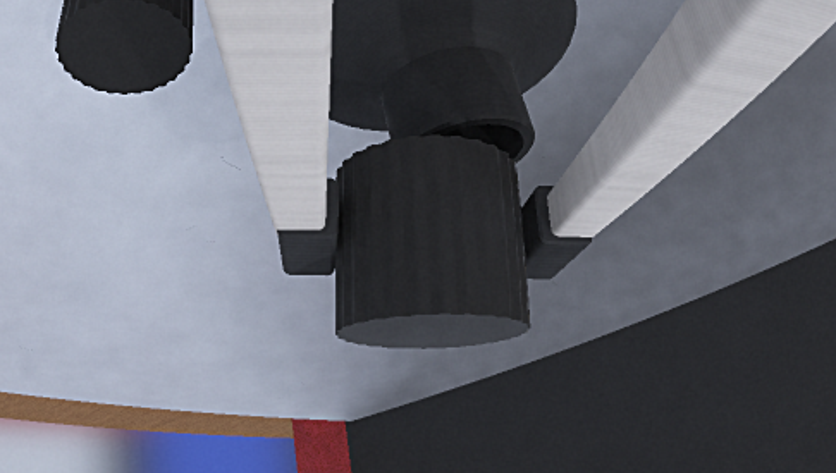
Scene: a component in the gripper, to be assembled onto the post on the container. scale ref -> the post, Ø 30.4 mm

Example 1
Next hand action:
Tilt the component's rear end 10° right, pivoting on its leading end. Shift the component 9.3 mm right and 7.5 mm farther from the camera. Then push it straight on.

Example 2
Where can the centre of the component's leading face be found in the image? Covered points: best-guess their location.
(426, 177)

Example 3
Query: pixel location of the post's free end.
(467, 155)

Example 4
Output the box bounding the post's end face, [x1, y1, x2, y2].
[400, 118, 533, 186]

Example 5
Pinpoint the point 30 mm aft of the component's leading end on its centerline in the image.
(432, 327)

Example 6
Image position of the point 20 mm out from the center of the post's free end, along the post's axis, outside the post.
(490, 243)

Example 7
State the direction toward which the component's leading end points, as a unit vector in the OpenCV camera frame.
[0.01, -0.96, 0.27]

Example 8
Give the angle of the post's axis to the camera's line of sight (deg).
64°

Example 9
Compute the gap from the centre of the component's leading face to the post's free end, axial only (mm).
6.0 mm

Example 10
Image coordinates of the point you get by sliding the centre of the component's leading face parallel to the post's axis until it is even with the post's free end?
(419, 150)

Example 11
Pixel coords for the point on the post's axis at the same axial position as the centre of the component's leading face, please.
(474, 180)

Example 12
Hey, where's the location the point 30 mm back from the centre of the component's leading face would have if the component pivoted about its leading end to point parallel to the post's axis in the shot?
(459, 323)

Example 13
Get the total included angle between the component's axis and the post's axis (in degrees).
10°
